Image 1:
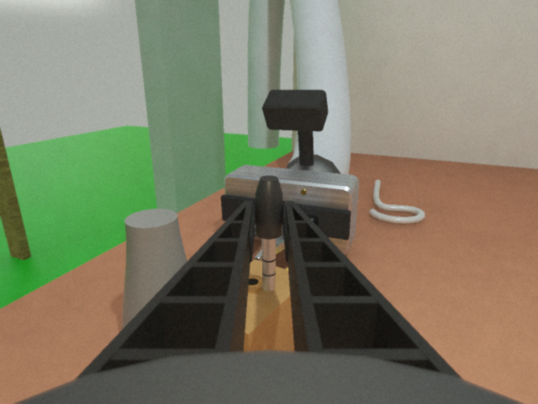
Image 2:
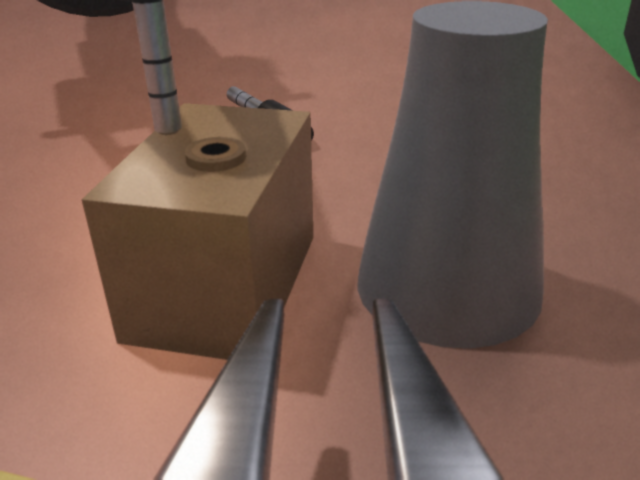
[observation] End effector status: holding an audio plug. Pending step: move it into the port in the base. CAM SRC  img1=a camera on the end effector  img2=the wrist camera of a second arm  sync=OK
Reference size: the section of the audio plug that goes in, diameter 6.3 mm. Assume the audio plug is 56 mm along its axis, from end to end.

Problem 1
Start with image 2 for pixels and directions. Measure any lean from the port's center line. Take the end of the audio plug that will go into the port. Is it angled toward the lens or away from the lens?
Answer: Toward the lens
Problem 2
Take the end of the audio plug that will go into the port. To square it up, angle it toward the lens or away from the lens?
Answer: Away from the lens
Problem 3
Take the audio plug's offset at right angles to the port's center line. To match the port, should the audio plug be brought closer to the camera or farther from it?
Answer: Closer
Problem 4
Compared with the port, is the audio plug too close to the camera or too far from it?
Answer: Too far
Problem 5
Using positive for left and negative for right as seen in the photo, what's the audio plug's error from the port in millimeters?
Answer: +9.8 mm
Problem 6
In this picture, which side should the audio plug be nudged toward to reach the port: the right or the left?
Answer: It should be nudged toward the right.
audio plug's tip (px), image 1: (268, 288)
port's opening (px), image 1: (252, 281)
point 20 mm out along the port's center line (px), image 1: (251, 246)
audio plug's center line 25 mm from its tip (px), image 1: (268, 242)
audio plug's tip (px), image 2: (168, 131)
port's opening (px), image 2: (215, 149)
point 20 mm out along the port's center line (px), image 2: (205, 61)
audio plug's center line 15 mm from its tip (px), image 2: (158, 67)
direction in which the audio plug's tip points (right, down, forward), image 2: [0.04, 0.86, 0.51]
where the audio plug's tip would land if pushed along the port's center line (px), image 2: (170, 139)
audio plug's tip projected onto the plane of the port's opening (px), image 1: (268, 292)
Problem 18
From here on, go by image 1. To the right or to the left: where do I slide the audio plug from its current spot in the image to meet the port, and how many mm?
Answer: To the left, 8.2 mm
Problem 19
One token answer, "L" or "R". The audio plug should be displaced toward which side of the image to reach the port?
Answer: L
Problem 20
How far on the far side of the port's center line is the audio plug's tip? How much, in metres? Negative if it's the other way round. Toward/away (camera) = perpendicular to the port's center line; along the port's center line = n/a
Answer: -0.0097
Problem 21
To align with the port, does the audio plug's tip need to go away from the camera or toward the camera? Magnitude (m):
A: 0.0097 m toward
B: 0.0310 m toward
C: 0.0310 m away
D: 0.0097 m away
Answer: D
